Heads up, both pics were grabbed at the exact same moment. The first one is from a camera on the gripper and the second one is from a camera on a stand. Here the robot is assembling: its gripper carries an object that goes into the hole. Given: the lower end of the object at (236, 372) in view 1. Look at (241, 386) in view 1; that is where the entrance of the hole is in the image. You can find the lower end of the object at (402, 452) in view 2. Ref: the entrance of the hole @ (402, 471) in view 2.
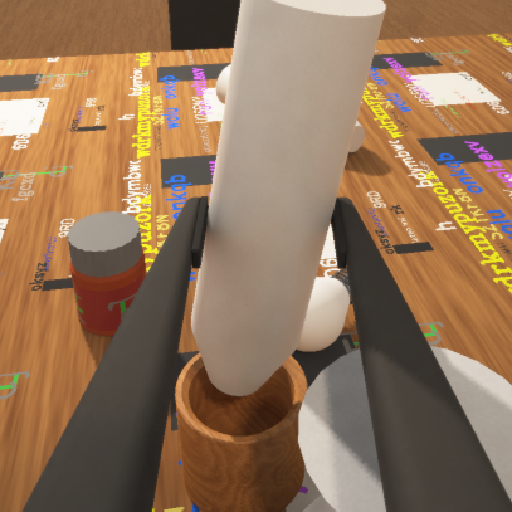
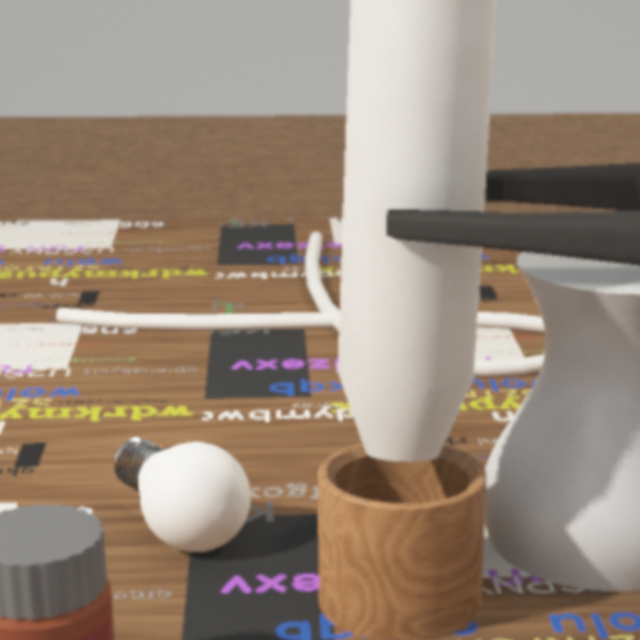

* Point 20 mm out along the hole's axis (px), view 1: (240, 335)
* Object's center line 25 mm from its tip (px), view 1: (249, 309)
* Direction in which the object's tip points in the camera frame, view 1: [-0.17, 0.88, 0.45]
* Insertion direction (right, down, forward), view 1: [0.00, 0.90, 0.44]
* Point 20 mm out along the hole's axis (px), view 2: (404, 392)
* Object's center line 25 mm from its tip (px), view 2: (407, 347)
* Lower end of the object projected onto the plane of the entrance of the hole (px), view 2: (401, 474)
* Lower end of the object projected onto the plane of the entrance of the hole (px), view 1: (236, 386)
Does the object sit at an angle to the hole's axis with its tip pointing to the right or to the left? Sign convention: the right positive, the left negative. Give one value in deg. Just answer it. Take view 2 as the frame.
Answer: -2
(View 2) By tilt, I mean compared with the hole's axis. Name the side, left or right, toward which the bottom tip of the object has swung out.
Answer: left
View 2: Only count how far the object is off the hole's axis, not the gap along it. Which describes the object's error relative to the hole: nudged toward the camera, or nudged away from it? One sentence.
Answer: It's nudged toward the camera.
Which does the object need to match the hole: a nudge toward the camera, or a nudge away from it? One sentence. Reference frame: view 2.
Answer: It needs a nudge away from the camera.
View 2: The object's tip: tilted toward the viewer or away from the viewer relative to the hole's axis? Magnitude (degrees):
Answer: 10 degrees toward
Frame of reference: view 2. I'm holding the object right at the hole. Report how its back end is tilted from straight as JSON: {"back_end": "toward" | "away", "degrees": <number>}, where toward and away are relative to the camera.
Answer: {"back_end": "away", "degrees": 10}
